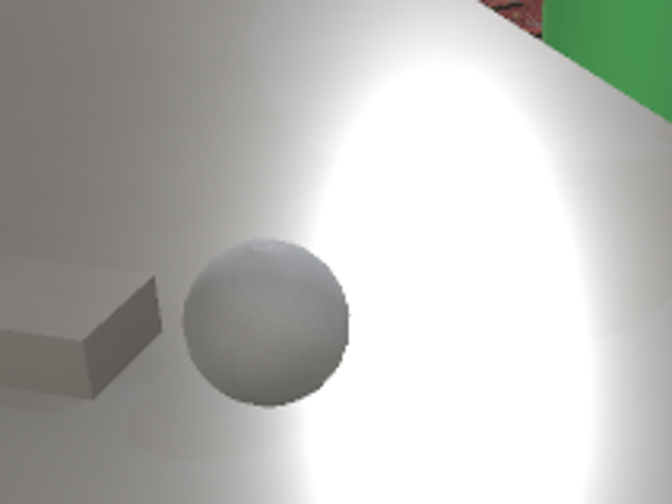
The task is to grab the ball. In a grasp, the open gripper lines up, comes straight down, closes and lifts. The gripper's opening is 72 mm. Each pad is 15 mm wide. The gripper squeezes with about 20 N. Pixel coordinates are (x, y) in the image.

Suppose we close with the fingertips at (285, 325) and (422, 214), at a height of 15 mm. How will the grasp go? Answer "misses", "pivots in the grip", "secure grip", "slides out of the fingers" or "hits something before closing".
hits something before closing
